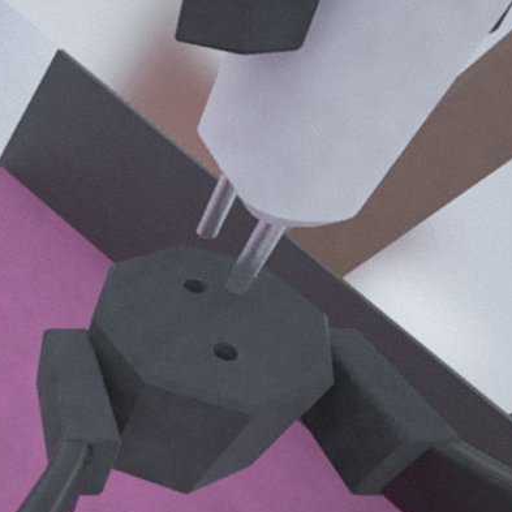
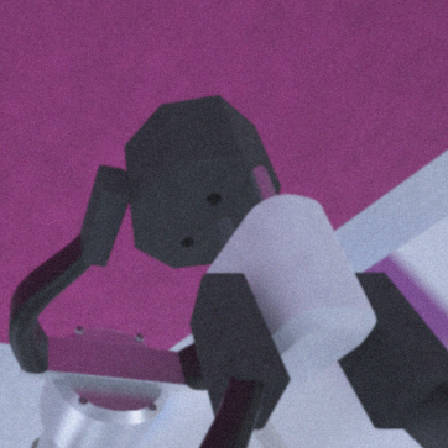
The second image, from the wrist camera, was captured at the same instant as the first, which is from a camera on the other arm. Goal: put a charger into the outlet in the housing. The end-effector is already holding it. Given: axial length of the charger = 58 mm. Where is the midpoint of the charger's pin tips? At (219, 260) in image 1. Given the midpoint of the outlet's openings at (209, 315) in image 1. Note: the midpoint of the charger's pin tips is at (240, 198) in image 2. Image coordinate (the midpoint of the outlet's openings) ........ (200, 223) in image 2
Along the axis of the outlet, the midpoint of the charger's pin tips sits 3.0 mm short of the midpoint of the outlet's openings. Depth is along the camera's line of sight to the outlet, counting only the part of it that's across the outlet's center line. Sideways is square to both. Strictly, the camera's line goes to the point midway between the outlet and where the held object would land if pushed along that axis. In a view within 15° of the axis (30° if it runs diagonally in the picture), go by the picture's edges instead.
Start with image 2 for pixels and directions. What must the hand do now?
Shift the charger 13.2 mm left and 7.6 mm away from the camera. Then slide it straight in.

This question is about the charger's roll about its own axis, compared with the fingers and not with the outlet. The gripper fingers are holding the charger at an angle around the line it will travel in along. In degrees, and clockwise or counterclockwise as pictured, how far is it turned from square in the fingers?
13 degrees, clockwise

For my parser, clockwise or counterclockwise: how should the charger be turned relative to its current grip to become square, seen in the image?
counterclockwise
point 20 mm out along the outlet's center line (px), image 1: (257, 231)
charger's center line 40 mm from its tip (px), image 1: (331, 45)
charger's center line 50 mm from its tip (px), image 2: (287, 337)
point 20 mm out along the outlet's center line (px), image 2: (211, 268)
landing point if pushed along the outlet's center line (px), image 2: (237, 191)
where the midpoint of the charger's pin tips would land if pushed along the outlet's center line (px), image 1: (213, 271)
